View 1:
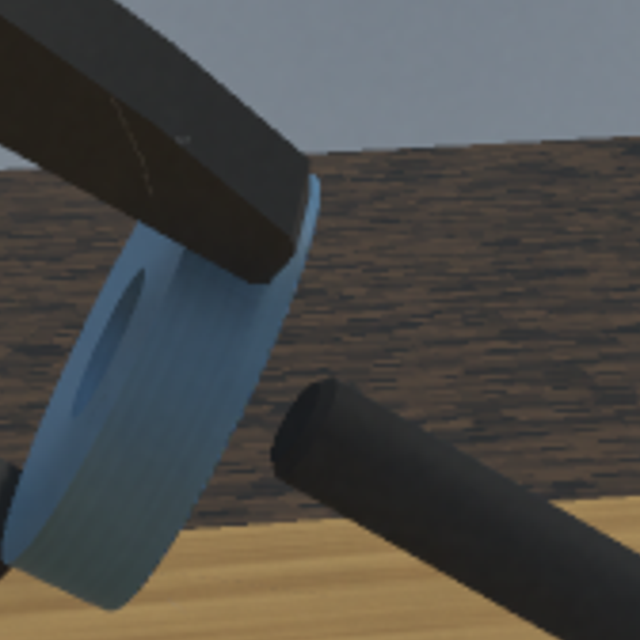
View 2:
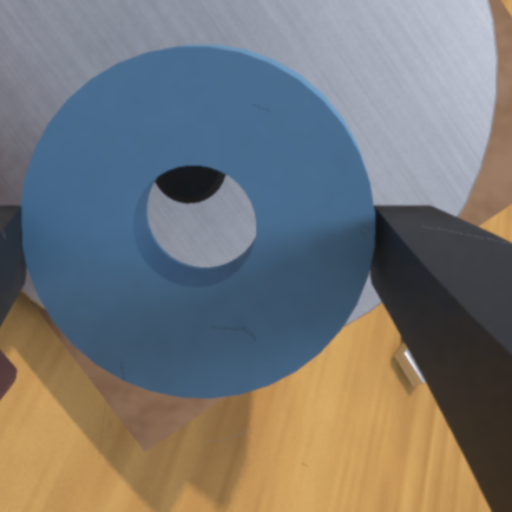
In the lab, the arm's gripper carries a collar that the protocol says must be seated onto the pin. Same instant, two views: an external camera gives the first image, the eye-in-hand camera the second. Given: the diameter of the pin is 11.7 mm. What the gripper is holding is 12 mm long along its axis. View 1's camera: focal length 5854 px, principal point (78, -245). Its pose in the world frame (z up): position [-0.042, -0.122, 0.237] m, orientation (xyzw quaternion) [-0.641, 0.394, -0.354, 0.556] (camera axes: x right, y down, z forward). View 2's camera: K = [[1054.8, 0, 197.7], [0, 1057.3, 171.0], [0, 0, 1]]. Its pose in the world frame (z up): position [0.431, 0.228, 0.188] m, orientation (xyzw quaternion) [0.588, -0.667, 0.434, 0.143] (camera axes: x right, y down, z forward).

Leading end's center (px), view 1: (212, 393)
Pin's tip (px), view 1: (294, 421)
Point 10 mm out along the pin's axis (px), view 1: (210, 373)
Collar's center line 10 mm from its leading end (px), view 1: (122, 350)
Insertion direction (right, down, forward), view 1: [0.85, 0.51, 0.16]
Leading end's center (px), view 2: (204, 210)
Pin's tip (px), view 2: (189, 167)
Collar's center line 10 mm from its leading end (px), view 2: (195, 224)
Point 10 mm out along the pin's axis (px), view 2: (188, 178)
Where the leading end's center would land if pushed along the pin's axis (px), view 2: (203, 198)
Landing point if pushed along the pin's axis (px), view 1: (297, 442)
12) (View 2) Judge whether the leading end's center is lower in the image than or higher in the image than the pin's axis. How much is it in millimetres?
4.7 mm lower
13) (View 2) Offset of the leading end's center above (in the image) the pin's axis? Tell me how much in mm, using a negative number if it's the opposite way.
-4.7
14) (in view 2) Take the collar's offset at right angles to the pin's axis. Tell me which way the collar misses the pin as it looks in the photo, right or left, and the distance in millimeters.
Right, 2.2 millimeters
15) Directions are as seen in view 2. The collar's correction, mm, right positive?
-2.2 mm
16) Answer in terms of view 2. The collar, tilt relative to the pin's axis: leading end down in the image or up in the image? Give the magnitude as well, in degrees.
0.7° down
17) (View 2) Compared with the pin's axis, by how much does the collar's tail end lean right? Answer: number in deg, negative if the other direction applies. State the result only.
-6.8
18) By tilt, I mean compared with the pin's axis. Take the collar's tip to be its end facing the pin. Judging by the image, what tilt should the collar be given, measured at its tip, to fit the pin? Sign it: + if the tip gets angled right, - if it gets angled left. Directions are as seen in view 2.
-6.8°
